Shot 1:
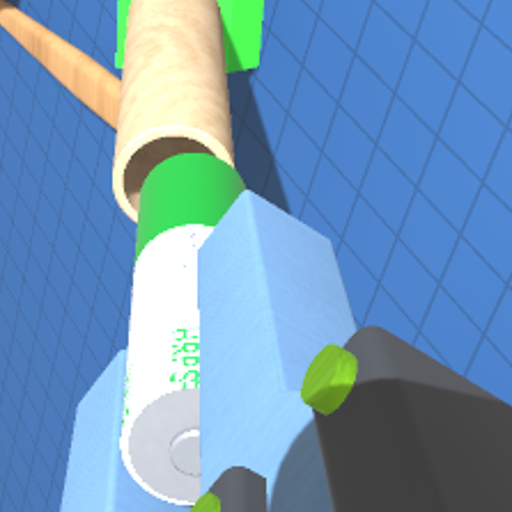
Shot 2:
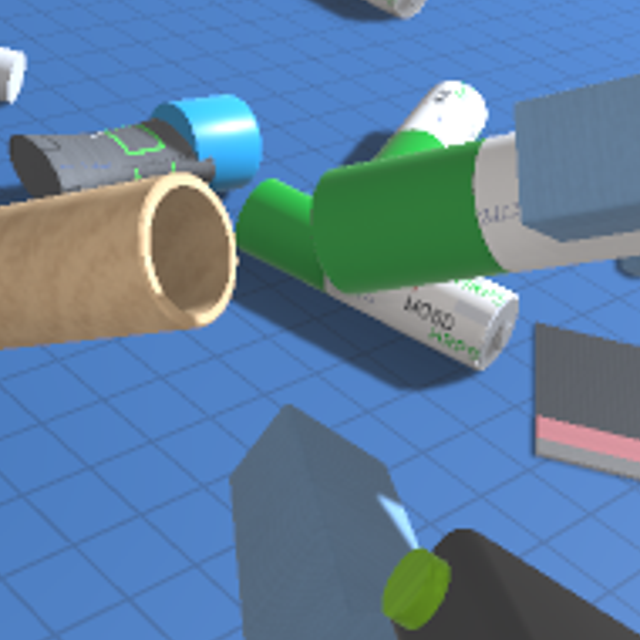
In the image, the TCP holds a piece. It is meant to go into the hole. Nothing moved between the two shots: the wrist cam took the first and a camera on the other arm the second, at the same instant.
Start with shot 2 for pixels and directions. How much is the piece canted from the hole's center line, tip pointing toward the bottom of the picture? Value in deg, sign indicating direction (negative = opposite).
1
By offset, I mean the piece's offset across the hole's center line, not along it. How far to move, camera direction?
7 mm toward the camera.
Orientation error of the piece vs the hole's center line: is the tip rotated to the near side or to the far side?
near side
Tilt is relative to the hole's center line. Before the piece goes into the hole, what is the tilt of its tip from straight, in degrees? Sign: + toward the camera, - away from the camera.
+2°
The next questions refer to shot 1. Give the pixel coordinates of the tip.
(193, 200)
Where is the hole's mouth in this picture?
(174, 181)
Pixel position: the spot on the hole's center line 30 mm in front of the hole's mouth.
(173, 299)
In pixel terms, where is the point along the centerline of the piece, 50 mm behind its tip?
(195, 446)
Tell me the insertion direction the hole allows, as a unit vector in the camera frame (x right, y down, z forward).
[-0.03, -0.33, 0.94]
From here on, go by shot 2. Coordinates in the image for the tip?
(342, 232)
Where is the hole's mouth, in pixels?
(191, 249)
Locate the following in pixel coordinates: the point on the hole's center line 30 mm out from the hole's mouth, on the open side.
(420, 215)
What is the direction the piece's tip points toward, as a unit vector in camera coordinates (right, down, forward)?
[-0.80, 0.15, 0.58]
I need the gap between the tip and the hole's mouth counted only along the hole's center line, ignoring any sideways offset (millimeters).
16 mm
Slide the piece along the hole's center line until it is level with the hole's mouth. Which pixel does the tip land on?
(226, 249)
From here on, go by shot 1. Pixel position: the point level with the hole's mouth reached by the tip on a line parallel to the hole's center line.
(192, 143)
